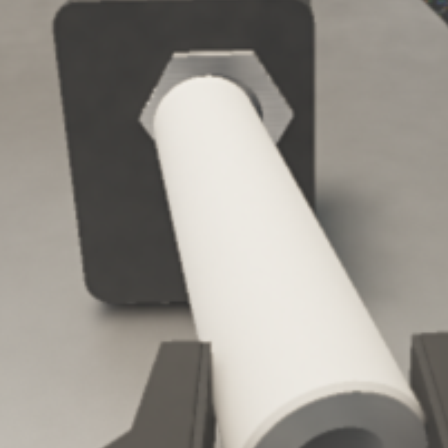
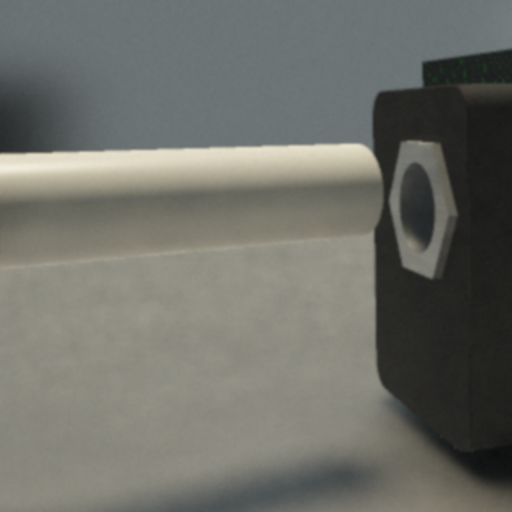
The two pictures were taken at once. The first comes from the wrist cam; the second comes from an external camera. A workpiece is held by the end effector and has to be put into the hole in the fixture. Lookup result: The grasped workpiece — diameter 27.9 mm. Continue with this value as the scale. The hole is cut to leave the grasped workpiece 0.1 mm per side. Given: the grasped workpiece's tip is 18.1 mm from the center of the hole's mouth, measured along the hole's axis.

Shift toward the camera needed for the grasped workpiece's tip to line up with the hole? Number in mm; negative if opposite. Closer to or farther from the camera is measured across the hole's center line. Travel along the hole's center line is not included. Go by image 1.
-5.7
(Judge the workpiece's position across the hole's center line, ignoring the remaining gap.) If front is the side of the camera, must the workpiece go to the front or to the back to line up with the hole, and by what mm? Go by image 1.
To the back, 5.7 mm.
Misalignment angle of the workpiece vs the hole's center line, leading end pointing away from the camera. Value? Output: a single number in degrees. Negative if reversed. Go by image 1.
3
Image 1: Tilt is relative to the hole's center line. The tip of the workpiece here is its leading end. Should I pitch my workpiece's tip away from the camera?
No.
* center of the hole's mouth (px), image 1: (216, 117)
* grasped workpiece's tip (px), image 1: (204, 124)
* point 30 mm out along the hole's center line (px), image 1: (210, 163)
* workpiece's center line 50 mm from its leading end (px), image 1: (239, 214)
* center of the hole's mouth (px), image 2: (416, 207)
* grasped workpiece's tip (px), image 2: (358, 190)
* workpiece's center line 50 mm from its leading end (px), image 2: (202, 199)
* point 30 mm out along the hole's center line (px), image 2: (323, 212)
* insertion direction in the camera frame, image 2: [0.95, -0.03, 0.30]
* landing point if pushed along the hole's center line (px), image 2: (413, 187)
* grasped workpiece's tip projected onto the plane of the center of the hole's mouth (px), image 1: (208, 99)
